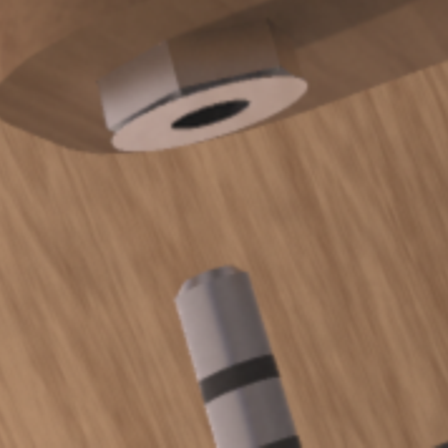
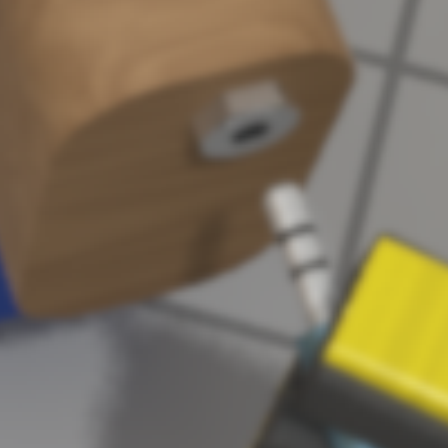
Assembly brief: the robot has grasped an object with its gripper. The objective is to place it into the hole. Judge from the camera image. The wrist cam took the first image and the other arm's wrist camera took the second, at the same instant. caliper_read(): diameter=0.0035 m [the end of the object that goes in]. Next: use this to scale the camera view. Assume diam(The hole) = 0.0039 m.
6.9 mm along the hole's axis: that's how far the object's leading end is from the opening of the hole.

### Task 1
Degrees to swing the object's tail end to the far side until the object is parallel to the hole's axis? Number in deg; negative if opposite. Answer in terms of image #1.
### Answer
+1
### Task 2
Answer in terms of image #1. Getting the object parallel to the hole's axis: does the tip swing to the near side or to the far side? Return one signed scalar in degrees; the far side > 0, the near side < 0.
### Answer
-1
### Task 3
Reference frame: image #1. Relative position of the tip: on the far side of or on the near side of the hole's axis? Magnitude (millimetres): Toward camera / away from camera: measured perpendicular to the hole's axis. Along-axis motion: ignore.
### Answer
far side, 0.4 mm
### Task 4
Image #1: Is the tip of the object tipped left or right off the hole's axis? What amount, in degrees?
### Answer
left, 2°
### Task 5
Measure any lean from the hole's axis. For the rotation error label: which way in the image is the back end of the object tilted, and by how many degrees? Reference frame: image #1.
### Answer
Right, 2°
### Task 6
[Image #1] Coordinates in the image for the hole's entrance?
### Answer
[210, 113]
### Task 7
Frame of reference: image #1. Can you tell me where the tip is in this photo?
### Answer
[208, 275]
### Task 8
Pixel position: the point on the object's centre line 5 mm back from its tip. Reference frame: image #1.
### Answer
[241, 387]
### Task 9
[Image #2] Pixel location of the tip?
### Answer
[279, 189]
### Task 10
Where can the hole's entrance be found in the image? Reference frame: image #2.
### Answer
[250, 132]
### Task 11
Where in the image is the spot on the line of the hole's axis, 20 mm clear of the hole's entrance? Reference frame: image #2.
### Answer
[323, 327]
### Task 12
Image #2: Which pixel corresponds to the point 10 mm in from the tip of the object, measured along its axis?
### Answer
[316, 289]
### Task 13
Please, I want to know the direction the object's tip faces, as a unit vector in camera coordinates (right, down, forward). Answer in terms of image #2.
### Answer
[-0.28, -0.91, 0.31]
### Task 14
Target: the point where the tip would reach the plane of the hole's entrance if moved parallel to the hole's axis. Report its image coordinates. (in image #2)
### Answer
[254, 123]
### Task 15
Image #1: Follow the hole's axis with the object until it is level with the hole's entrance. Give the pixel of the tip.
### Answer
[171, 127]
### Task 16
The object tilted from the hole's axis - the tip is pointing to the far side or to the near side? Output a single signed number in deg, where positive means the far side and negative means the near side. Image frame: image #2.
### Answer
-2
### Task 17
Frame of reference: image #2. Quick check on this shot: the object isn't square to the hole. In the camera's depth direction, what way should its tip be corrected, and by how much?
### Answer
Away from the camera, 2°
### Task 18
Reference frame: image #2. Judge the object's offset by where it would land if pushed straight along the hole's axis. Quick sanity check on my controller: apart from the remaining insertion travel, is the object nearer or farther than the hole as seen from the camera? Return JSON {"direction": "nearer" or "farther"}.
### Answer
{"direction": "nearer"}
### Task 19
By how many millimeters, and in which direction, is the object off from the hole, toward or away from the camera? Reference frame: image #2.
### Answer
1.8 mm toward the camera
